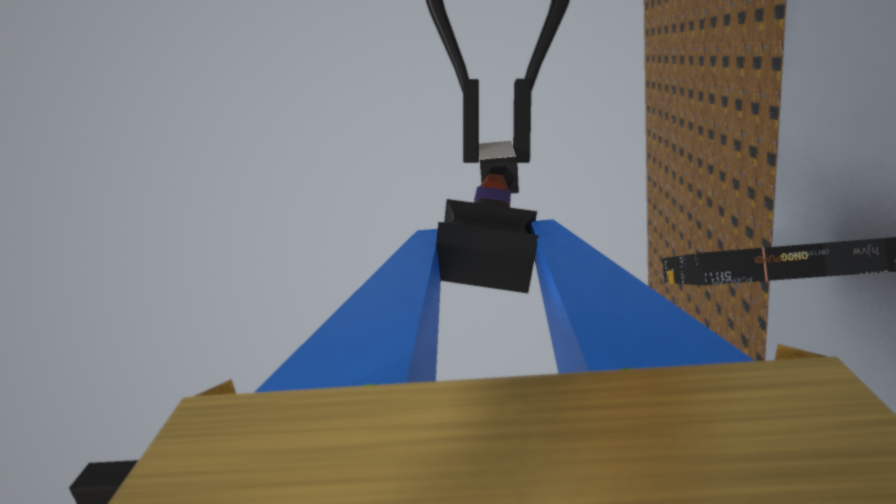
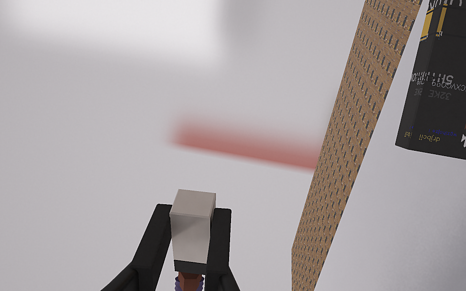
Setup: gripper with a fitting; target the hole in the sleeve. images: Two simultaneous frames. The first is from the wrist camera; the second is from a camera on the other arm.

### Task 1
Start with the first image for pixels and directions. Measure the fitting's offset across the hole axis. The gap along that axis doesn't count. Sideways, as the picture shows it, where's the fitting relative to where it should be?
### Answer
Too far left

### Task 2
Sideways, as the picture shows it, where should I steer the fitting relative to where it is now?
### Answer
Further right

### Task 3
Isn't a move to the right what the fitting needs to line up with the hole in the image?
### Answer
Yes

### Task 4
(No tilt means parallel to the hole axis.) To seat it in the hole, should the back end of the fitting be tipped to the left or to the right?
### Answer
right

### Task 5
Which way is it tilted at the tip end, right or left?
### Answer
right

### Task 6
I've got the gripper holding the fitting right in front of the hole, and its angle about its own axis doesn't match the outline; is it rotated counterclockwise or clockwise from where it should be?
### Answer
It's rotated 11° clockwise from where it should be.

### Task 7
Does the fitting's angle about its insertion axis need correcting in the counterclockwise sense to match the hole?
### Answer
Yes.
